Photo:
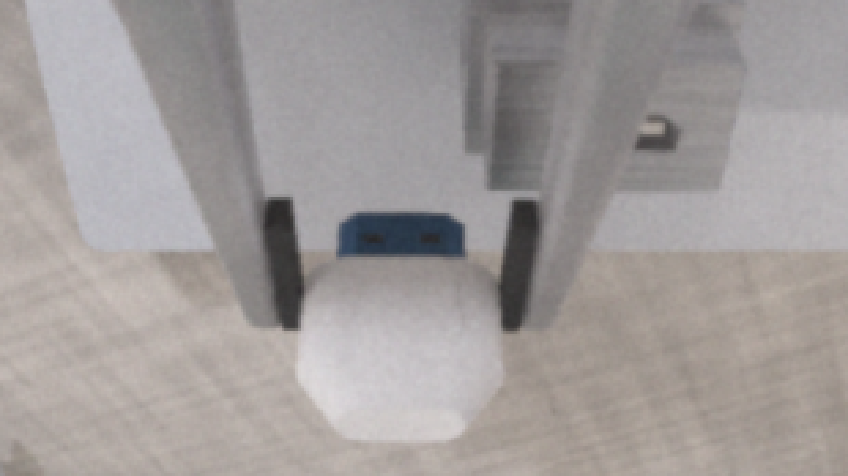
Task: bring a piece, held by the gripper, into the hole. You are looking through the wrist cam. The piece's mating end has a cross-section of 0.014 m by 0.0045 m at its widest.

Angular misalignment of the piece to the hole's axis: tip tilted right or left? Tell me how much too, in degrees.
right, 1°
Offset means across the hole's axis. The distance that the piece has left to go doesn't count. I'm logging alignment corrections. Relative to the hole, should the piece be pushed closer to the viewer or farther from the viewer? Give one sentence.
It should be pushed closer to the viewer.
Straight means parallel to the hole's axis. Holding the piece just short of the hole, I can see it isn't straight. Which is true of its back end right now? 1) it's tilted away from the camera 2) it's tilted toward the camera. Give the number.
1
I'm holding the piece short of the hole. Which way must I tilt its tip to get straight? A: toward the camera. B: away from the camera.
B
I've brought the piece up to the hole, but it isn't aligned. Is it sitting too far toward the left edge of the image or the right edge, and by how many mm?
The left edge, 24.4 mm
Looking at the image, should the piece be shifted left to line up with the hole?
No
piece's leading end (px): [401, 225]
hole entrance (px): [614, 132]
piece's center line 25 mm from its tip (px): [400, 408]
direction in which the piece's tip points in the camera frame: [0.00, -0.73, 0.68]
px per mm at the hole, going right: 9.2
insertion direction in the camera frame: [0.00, -0.69, 0.73]
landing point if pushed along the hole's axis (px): [401, 213]
